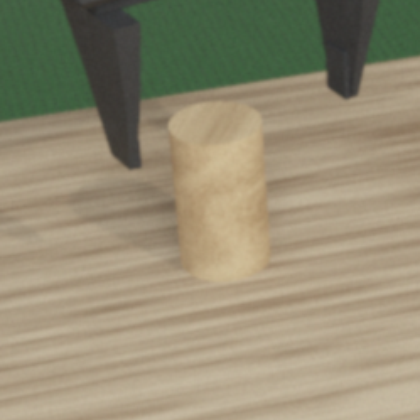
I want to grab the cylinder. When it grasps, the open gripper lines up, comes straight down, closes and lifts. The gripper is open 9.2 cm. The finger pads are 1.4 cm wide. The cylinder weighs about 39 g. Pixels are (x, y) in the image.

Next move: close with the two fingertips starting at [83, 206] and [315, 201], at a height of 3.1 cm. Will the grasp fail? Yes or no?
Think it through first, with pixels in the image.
Way in: clear.
The fingers overlap it by 3.1 cm from their tips.
Width at the pads: 3.5 cm
Once gripped, the pads press on it about 10° from head-on.
Weight: about 39 g
Center of mass: [220, 191], 1.0 cm horizontally from the middle of where it's gripped
The pads can hold that.
Answer: No
